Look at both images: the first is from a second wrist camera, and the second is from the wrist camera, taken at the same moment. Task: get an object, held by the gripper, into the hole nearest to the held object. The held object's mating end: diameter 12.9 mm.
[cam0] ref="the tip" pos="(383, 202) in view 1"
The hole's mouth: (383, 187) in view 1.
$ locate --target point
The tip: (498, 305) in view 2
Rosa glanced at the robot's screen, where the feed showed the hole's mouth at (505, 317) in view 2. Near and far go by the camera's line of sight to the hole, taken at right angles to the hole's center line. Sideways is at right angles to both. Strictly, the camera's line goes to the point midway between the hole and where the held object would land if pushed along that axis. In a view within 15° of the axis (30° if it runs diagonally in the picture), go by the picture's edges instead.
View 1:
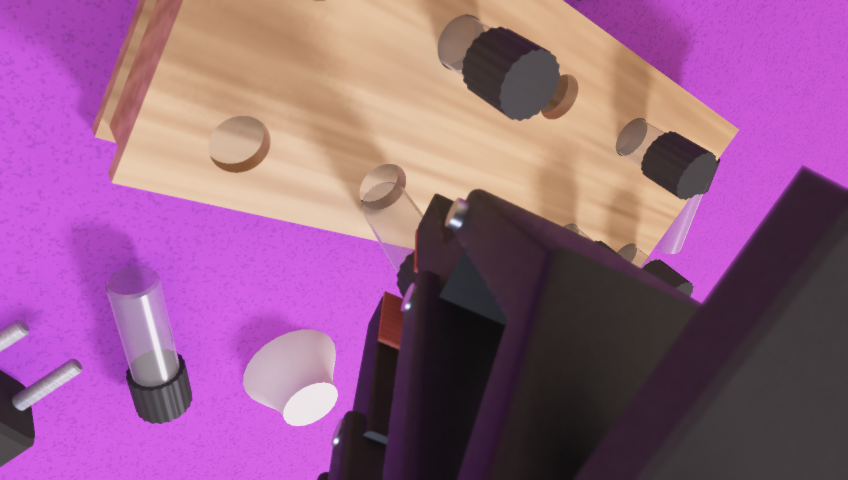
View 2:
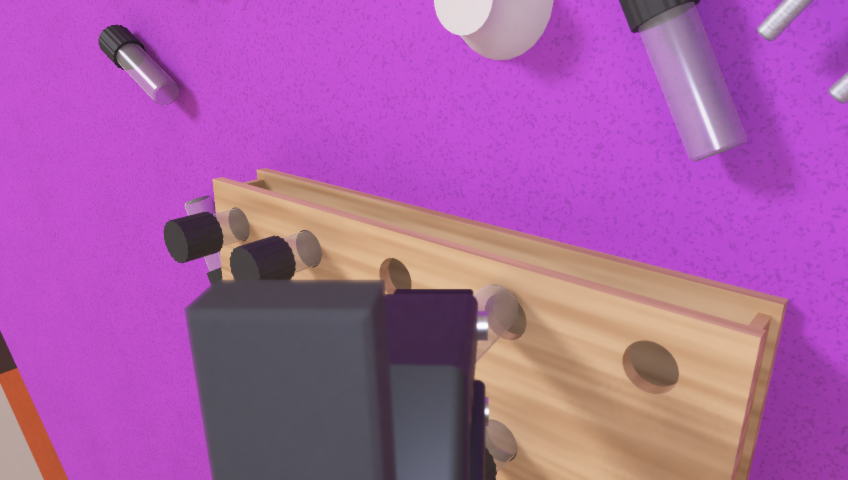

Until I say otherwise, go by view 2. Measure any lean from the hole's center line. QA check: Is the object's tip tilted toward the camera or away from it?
The tip is tilted 8° away from the camera.
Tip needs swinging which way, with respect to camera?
Toward the camera.
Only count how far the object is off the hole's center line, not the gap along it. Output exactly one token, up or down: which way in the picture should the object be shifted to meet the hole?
down
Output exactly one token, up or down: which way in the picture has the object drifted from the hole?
up
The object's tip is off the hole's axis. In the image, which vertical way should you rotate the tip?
Down
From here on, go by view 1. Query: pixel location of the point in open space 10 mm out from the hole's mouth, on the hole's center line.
(401, 206)
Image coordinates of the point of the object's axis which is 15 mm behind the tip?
(402, 230)
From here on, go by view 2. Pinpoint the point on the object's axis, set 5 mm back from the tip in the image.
(491, 311)
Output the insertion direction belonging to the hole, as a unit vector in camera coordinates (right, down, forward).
[0.64, -0.25, 0.73]
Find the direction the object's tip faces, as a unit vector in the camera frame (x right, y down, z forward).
[0.48, -0.28, 0.83]
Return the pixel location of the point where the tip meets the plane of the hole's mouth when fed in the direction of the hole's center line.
(500, 303)
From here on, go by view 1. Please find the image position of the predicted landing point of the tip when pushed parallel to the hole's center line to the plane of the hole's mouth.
(381, 200)
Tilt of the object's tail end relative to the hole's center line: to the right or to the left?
Left
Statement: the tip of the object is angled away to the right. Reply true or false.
true
